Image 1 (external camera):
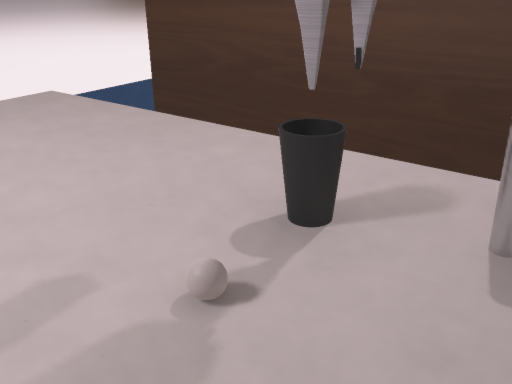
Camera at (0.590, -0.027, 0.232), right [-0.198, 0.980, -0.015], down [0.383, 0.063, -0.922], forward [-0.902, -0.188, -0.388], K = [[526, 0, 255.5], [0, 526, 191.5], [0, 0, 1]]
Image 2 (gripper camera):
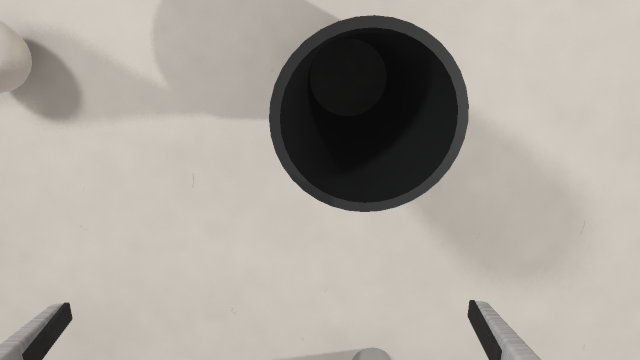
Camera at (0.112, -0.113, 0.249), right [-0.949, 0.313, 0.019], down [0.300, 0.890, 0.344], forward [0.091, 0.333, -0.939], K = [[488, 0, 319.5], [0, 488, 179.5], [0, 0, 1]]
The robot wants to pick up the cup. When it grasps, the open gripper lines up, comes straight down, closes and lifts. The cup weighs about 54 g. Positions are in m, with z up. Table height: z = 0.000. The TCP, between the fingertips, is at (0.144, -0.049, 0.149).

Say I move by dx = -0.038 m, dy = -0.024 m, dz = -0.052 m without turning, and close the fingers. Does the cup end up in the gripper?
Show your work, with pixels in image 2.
Open fingertips: (216, 118) and (517, 119)
Their height above the table: 0.097 m
Way in: clear.
Between the pads: nothing. They close 0.002 m short of it.
Answer: No
